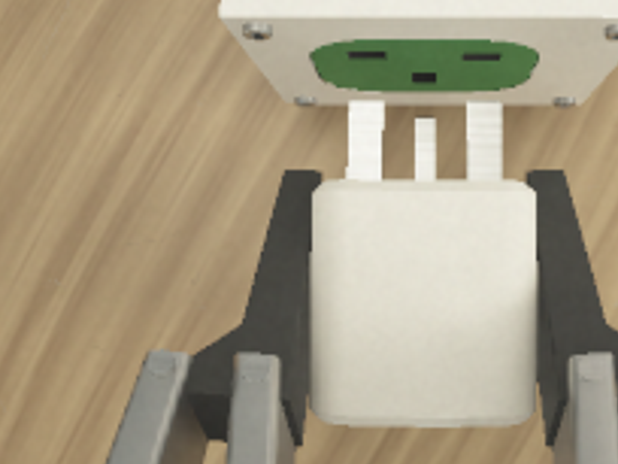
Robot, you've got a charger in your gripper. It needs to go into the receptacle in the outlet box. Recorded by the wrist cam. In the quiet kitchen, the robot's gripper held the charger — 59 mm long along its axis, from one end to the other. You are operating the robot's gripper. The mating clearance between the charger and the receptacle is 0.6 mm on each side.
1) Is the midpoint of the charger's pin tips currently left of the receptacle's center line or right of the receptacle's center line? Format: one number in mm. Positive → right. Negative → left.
0

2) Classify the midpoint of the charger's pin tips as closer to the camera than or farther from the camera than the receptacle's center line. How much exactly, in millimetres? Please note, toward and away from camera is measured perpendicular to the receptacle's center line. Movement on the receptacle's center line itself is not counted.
Unclear from this view: somewhere between 4 mm closer and 7 mm farther. A closer look or another angle would help.

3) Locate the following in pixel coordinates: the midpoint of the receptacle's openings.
(424, 69)

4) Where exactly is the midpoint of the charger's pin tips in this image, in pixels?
(424, 112)

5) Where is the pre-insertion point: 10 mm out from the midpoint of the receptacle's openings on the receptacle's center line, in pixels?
(424, 117)

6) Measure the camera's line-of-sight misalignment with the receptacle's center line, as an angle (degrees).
74

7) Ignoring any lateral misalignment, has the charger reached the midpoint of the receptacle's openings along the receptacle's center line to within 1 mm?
No

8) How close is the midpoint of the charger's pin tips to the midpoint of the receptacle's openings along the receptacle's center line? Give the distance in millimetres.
9 mm

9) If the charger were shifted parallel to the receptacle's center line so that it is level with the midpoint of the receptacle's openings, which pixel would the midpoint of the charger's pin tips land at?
(425, 70)
